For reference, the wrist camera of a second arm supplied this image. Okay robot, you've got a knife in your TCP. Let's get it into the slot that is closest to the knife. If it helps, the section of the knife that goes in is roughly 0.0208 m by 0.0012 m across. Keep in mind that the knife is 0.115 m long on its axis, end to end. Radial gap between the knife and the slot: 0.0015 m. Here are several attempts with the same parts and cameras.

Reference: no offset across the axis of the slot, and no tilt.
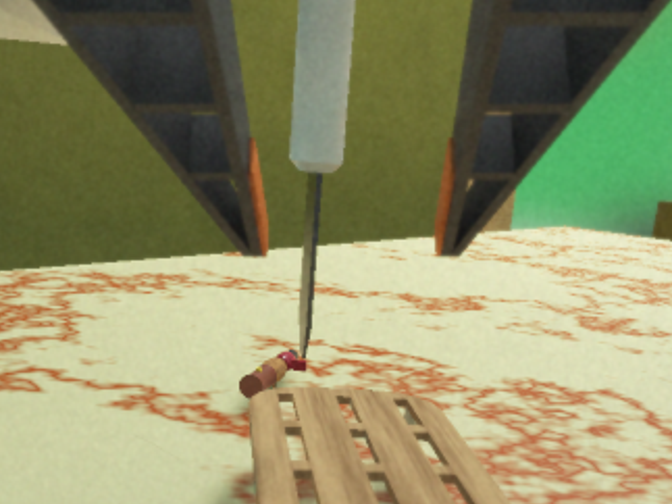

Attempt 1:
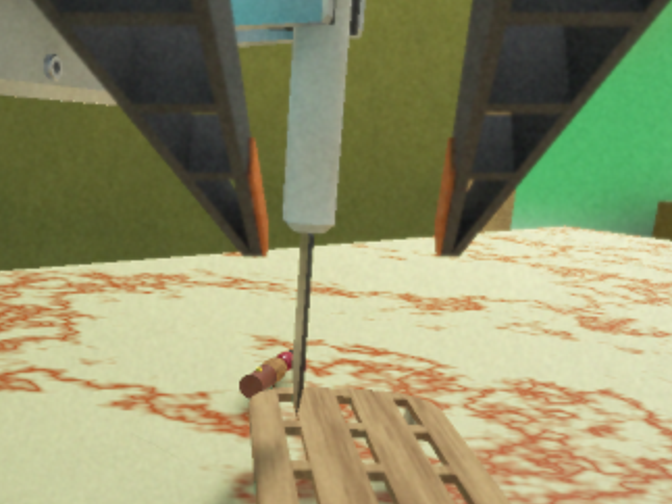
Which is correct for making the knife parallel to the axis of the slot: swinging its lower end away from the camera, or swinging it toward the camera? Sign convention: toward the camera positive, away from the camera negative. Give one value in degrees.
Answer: 0

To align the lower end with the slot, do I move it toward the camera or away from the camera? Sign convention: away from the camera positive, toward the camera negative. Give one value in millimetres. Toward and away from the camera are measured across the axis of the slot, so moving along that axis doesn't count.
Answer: 0.4

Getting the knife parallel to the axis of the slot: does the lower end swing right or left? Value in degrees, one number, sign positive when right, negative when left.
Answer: 0

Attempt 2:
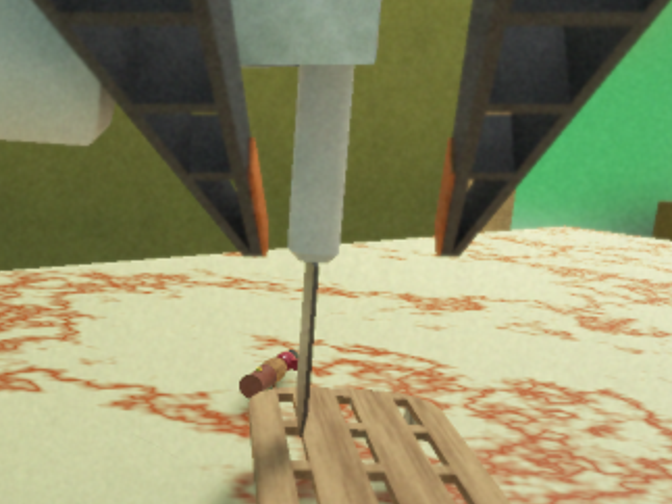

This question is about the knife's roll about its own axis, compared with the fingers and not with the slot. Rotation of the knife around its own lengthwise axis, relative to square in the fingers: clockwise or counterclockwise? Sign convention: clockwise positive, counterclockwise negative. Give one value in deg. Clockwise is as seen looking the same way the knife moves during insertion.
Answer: 17

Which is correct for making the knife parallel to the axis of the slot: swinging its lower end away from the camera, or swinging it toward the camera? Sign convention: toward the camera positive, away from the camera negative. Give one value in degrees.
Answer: 0

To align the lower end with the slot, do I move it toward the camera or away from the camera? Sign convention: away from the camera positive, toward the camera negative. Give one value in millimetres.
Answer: 0.0

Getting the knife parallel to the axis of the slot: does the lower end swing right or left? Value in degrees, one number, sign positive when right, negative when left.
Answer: 0

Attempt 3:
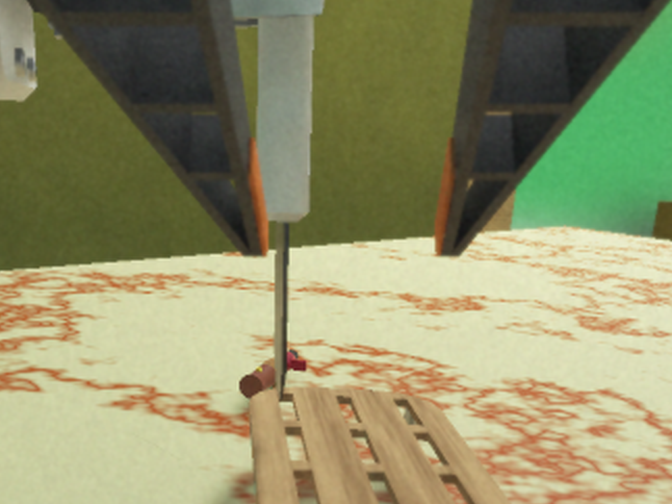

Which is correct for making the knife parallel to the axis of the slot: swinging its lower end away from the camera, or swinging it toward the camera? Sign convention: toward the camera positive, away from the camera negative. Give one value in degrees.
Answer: 0

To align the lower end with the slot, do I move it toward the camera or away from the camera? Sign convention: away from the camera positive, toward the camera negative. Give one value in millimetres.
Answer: -2.6

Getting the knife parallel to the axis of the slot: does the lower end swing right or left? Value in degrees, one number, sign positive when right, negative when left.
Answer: -2

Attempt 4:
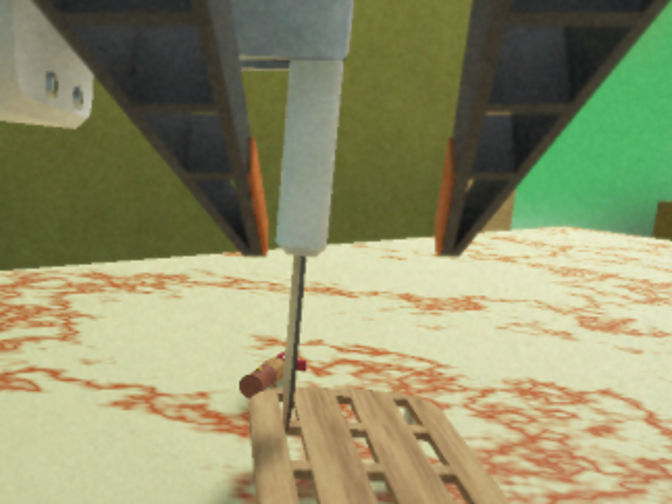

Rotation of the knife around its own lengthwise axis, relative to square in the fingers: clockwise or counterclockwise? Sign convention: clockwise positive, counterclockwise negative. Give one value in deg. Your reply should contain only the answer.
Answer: 0

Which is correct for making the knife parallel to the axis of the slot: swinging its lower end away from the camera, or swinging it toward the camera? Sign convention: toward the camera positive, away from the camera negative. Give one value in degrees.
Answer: -3

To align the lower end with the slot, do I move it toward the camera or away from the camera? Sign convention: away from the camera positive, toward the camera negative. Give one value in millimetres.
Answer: -1.8

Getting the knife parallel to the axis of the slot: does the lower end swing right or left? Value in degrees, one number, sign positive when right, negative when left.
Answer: 1
